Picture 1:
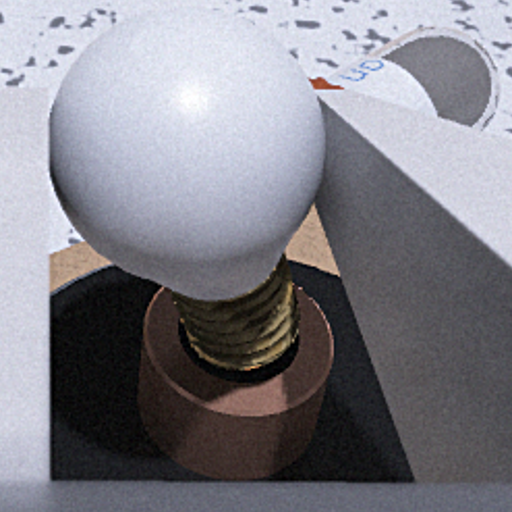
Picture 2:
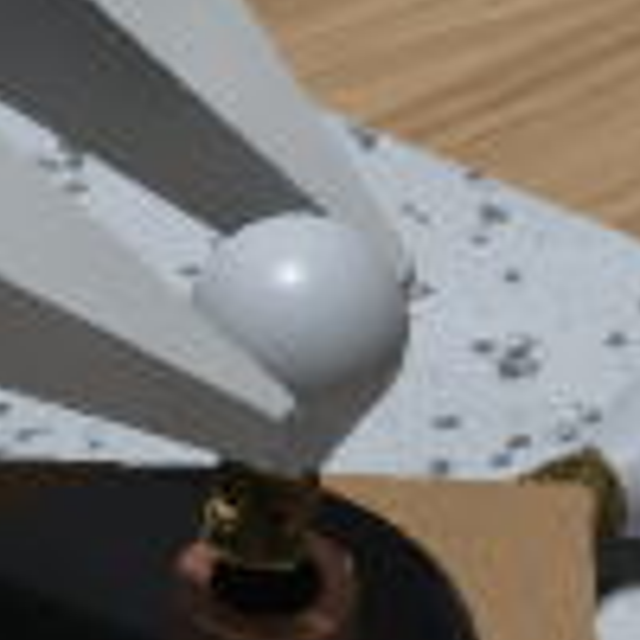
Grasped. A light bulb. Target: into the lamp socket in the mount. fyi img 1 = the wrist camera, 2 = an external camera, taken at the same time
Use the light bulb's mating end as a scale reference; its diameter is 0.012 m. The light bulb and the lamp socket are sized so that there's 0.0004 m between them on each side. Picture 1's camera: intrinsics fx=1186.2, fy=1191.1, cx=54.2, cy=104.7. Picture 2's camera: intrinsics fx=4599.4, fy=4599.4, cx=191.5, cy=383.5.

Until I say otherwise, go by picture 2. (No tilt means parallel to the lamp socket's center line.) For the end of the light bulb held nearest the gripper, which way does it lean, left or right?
right
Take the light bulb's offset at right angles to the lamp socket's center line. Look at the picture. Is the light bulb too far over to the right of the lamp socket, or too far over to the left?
left
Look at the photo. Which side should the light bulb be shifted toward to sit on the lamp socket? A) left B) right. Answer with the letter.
B
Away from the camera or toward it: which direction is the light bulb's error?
Away from the camera.
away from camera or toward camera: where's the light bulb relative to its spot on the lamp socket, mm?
away from camera, 1 mm
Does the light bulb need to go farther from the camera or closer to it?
Closer to the camera, by 1 mm.
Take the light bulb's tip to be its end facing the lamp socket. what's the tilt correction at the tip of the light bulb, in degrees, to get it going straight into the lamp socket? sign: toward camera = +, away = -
-17°
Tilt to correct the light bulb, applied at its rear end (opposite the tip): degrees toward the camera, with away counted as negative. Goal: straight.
17°
